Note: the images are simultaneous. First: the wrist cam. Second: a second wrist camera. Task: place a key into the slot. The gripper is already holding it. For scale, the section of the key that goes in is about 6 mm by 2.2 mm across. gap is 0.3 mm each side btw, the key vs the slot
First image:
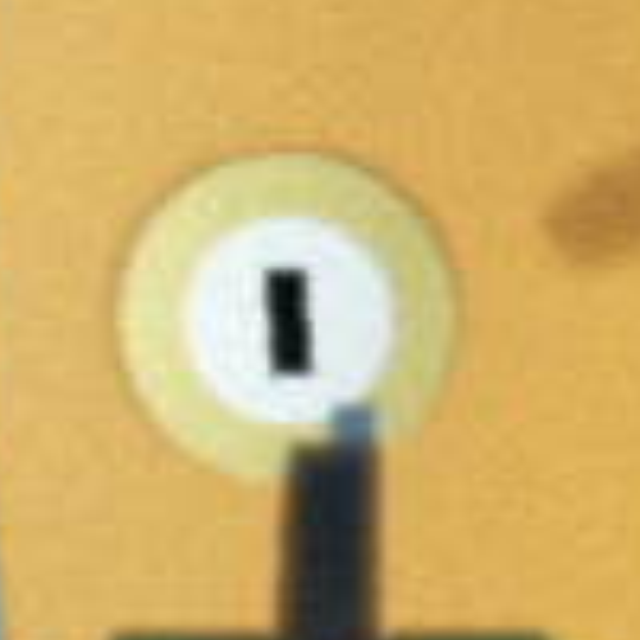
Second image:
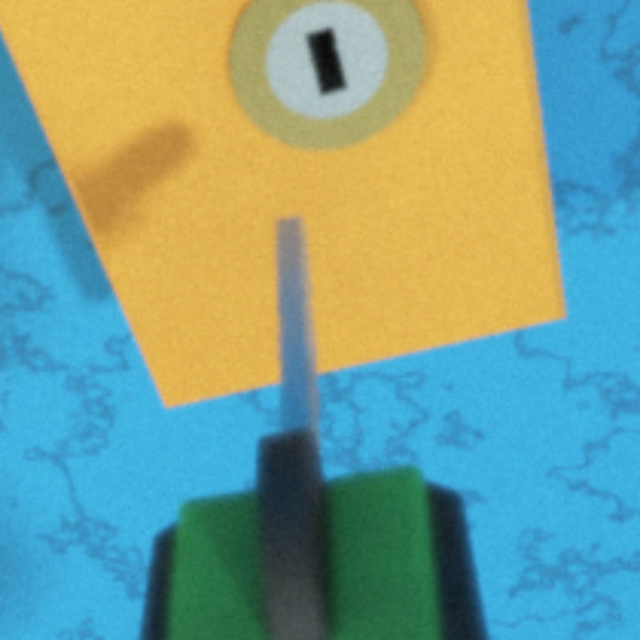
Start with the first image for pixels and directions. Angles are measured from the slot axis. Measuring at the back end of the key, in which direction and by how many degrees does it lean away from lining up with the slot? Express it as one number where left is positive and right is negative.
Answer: +2°
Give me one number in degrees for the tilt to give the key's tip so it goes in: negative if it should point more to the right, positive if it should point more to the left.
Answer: +2°
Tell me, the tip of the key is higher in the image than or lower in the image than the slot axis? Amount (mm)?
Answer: higher, 0.7 mm
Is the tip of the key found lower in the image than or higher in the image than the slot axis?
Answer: higher
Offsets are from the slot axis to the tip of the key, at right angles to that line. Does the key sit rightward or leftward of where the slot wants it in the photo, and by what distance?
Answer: Rightward, 3.7 mm
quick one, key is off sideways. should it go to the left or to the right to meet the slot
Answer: to the left
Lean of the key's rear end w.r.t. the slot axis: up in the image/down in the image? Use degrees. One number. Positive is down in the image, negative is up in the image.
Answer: 1
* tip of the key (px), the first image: (354, 417)
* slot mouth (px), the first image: (288, 322)
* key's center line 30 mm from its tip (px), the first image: (341, 614)
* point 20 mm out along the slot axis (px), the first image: (283, 403)
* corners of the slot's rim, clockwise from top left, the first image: (260, 266), (308, 263), (315, 376), (268, 379)
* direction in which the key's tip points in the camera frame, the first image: [0.03, -0.40, 0.92]
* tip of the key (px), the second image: (293, 228)
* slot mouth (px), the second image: (326, 61)
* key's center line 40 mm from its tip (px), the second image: (308, 549)
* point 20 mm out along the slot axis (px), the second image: (331, 174)
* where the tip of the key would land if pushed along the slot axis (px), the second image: (291, 76)
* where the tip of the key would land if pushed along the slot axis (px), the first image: (351, 310)
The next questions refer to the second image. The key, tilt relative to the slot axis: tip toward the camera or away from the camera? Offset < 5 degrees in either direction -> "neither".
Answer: neither
